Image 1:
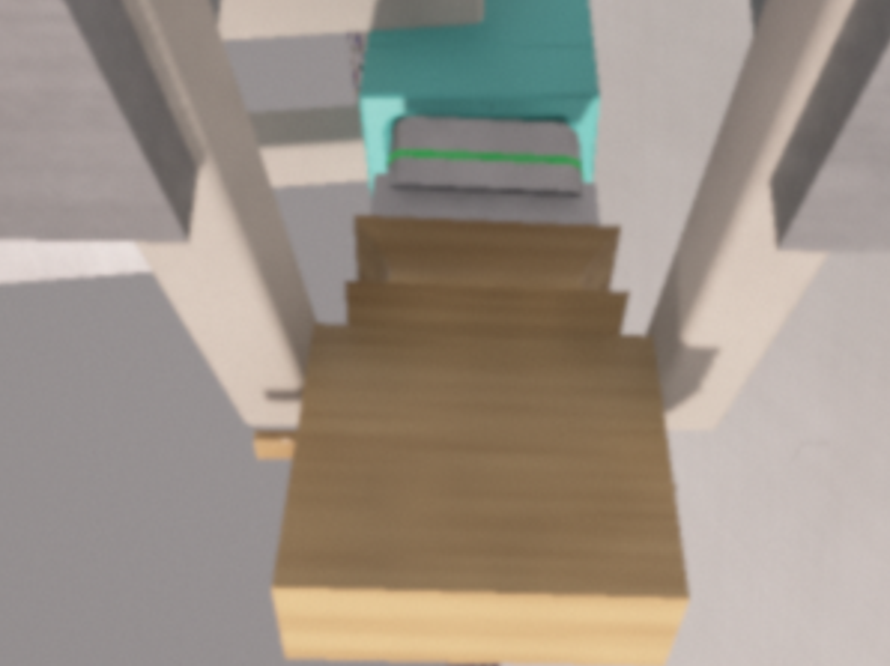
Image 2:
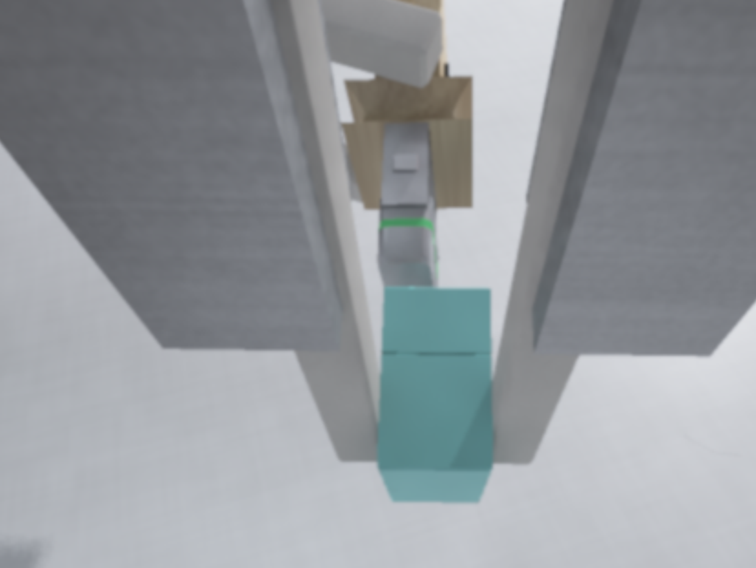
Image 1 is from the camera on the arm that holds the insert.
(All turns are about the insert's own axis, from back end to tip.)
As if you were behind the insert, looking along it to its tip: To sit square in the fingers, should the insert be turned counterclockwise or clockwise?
Counterclockwise
